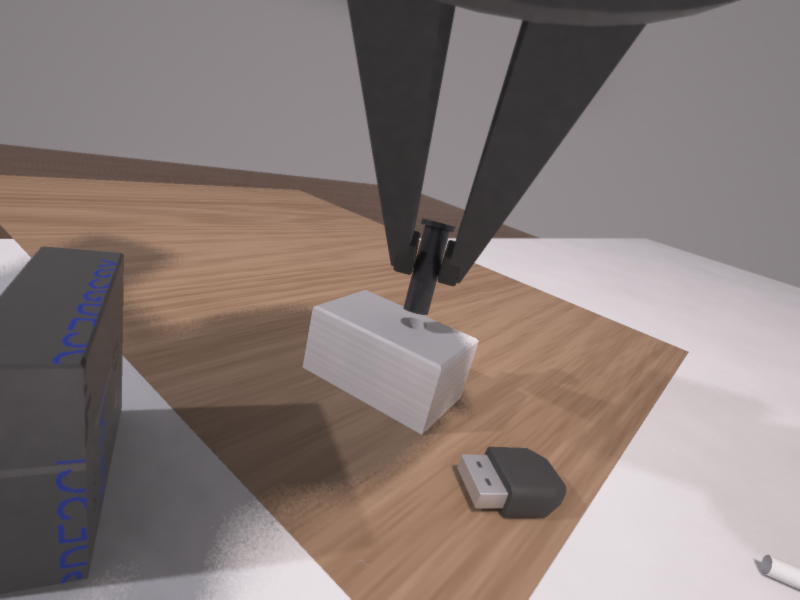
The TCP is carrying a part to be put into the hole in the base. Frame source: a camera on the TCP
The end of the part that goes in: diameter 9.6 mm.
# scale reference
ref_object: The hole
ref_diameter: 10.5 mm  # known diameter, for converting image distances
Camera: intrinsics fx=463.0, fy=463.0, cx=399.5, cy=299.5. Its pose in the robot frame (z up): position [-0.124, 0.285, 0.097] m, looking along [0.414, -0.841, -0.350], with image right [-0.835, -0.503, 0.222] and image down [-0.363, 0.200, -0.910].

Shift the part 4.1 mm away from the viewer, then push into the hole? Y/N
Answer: No. Tilt the part's tail end 11° toward the viewer, pivoting on its leading end. Then make that move, and slide it straight in.
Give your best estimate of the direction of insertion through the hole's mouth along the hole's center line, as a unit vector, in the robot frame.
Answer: [0.00, 0.00, -1.00]
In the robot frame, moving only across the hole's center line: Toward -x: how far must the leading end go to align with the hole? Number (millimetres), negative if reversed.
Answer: -1.2
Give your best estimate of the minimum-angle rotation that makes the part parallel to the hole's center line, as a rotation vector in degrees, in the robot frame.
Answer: [-10, -4, 0]
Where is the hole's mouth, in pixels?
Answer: [413, 323]
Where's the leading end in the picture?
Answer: [415, 311]
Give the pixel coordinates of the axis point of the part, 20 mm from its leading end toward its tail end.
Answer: [429, 259]
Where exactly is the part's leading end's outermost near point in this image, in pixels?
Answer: [415, 313]
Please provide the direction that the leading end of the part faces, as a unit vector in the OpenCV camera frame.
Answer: [-0.24, 0.96, 0.16]
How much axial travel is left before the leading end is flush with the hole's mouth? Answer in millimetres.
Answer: 6.6 mm
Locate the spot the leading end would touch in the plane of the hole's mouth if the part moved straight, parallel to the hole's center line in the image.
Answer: [411, 326]
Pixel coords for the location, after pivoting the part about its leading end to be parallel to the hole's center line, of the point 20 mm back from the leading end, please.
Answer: [428, 261]
